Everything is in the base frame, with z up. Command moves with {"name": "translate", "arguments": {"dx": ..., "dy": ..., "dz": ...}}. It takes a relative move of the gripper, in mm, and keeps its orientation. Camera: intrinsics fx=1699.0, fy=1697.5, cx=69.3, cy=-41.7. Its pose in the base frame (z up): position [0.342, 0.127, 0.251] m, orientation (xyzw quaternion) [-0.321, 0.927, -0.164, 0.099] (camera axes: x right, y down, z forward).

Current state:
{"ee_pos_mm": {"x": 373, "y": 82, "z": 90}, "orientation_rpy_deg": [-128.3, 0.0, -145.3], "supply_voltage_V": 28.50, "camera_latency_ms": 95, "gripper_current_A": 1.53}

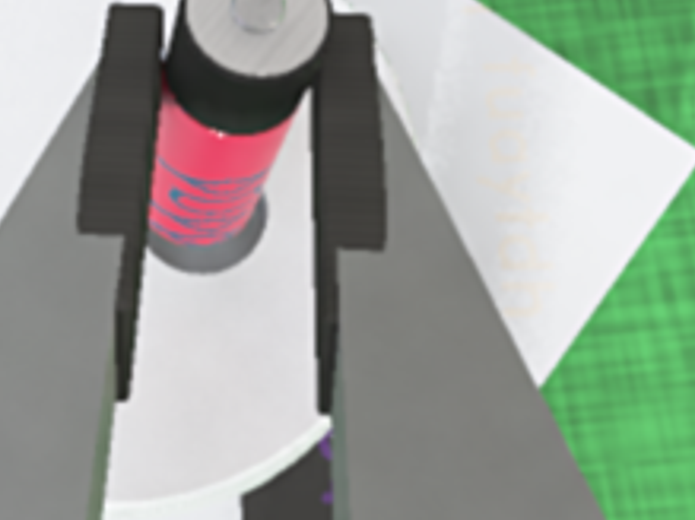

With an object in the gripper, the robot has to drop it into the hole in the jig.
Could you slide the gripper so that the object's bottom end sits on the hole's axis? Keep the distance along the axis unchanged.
{"name": "translate", "arguments": {"dx": 0, "dy": -1, "dz": 0}}

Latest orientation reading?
[-128.3, 0.0, -145.3]
